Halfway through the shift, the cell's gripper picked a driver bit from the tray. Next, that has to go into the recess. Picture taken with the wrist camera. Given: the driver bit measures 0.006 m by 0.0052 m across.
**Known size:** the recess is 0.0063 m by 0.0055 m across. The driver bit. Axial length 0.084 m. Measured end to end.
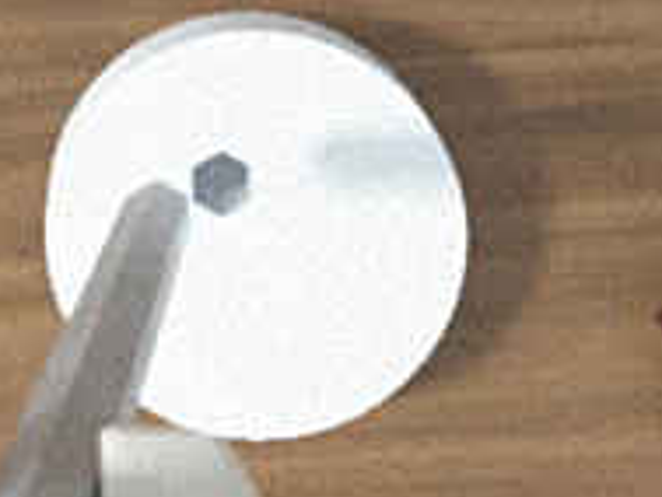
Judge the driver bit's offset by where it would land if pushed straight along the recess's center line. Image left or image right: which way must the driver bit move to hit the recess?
Image right

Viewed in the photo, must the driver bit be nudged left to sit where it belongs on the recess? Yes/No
No

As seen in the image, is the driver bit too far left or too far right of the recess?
Too far left

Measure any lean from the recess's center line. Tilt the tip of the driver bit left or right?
Left

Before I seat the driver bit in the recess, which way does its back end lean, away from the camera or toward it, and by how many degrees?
Toward the camera, by 4 degrees.

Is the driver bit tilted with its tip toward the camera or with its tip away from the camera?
It's tilted 4° with its tip away from the camera.

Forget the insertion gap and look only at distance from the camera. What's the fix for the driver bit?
Move it away from the camera.

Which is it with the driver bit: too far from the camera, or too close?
Too close to the camera, 2.9 mm.

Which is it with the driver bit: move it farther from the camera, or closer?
Move it farther from the camera, 2.9 mm.
